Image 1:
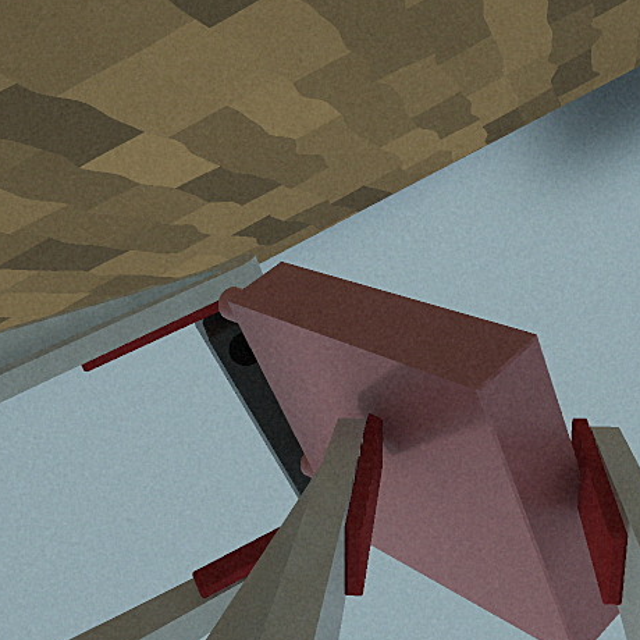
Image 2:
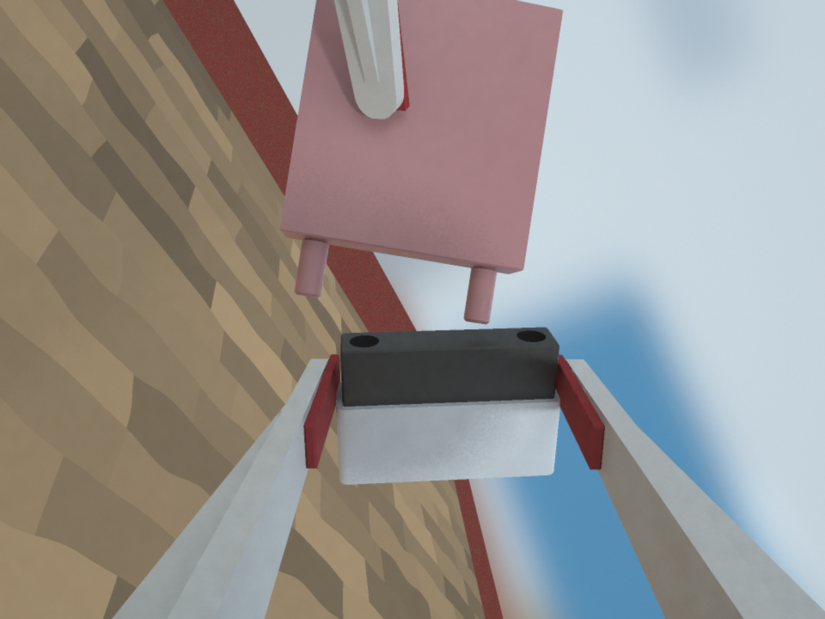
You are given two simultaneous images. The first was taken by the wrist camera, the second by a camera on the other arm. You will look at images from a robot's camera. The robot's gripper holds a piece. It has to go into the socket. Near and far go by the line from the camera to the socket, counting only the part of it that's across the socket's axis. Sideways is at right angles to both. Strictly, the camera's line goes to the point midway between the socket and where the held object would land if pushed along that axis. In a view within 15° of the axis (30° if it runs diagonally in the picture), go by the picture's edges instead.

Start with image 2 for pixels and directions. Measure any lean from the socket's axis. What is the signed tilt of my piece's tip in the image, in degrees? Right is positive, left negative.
-8.3°
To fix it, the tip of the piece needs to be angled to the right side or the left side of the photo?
It needs to be angled to the right side.
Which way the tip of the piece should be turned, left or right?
It should be turned to the right.
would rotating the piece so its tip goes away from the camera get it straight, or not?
yes
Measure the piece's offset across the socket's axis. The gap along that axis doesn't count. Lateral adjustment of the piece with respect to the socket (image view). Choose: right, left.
Right
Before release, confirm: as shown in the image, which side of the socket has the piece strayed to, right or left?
Left
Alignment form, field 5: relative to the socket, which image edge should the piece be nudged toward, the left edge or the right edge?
Right edge
